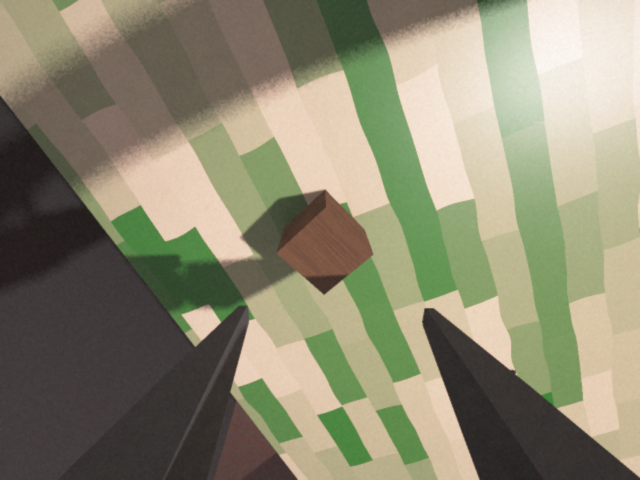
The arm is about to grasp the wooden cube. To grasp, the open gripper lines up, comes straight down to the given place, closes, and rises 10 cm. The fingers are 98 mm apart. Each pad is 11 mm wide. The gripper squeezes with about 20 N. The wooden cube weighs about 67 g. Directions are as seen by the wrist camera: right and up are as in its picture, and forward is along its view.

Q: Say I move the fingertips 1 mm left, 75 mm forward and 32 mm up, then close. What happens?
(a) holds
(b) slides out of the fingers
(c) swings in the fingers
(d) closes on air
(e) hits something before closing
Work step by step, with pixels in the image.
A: Open fingertips: [268, 250] and [390, 252]
Their height above the table: 18 mm
Way in: clear.
The fingers overlap it by 30 mm from their tips.
They meet a corner or a slope.
That's too steep for friction to hold.
Answer: b

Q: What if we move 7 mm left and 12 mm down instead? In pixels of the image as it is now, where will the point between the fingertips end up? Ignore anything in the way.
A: [323, 334]

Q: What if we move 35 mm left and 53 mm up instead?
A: [272, 220]
